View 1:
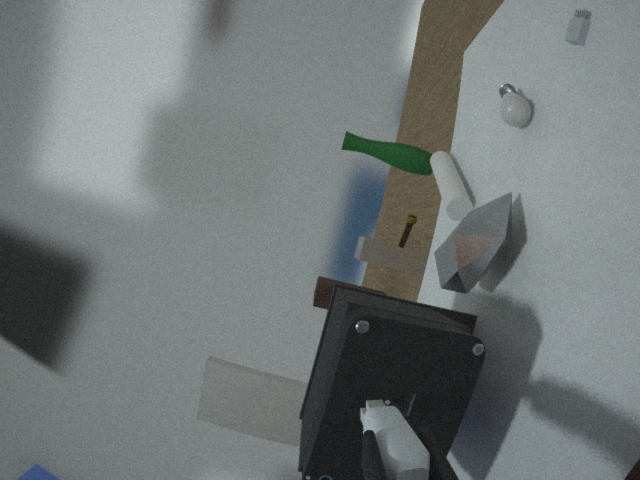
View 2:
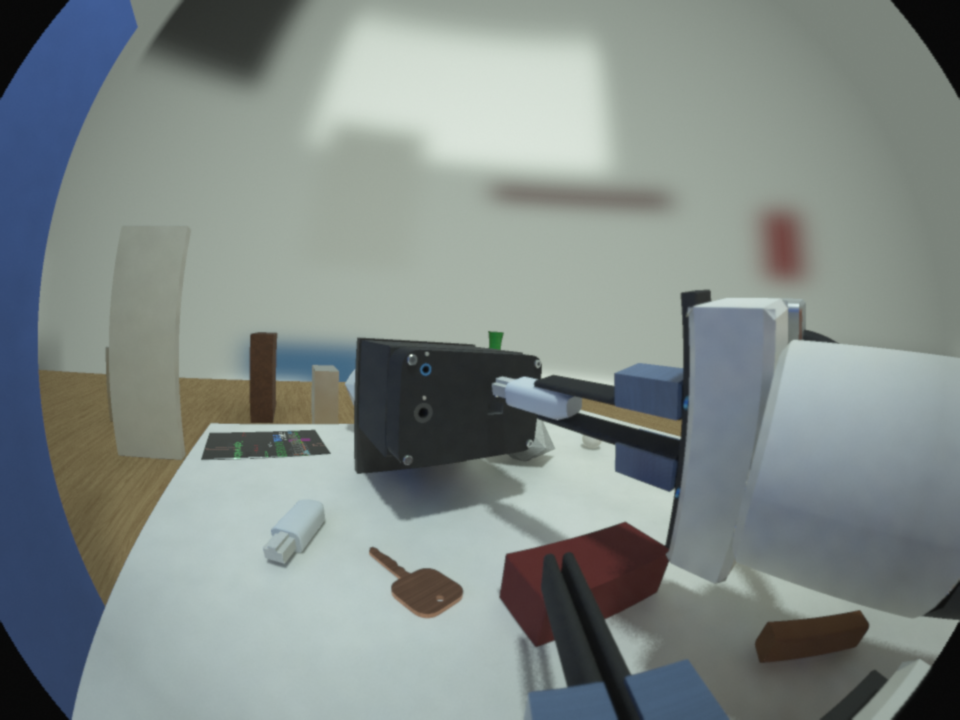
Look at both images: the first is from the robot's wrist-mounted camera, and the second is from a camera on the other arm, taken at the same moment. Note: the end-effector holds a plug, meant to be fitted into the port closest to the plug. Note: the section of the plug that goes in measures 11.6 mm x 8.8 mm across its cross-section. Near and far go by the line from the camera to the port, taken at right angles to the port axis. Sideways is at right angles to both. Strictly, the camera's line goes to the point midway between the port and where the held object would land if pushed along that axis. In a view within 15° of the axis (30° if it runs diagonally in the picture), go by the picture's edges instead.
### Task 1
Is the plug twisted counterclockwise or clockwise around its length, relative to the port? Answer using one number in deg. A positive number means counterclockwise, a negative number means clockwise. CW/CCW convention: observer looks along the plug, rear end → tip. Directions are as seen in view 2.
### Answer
14.2
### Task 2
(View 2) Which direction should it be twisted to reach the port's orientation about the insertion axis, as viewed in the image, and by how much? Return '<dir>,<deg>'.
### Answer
clockwise,14.2
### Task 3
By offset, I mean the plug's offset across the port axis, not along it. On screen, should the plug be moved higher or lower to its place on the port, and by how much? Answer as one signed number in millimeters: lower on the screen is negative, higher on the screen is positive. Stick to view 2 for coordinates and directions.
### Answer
-13.7 mm
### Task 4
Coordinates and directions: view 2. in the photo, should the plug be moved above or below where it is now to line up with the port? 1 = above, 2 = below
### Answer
2
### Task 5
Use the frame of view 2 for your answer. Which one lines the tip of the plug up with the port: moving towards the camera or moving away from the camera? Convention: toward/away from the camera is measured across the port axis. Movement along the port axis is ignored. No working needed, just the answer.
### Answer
away
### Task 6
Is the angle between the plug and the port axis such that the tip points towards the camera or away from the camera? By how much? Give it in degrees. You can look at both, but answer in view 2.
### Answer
towards, 4.1°
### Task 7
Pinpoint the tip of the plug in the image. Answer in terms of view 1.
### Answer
(373, 412)
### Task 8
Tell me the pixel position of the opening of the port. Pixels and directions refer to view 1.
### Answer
(405, 404)
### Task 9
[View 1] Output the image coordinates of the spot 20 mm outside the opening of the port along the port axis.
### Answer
(417, 425)
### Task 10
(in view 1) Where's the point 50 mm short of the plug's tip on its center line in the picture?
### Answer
(406, 476)
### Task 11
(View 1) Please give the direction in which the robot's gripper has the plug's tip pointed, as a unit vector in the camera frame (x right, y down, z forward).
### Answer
[-0.04, 0.10, 0.99]
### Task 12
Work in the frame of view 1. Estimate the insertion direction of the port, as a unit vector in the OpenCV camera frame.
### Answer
[-0.02, 0.04, 1.00]
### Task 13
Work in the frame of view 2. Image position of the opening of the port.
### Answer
(495, 408)
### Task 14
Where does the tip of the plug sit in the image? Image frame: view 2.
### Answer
(499, 386)
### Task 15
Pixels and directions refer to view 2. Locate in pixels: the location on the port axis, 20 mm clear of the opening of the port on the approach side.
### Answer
(516, 416)
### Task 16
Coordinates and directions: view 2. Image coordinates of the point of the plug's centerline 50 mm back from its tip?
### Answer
(565, 403)
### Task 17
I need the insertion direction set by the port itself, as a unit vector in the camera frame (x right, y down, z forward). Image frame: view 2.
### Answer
[-0.55, -0.10, 0.83]
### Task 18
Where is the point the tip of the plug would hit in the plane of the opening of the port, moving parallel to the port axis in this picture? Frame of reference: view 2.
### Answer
(493, 384)
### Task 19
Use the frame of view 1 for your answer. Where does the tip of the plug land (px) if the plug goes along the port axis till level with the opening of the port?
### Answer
(371, 405)
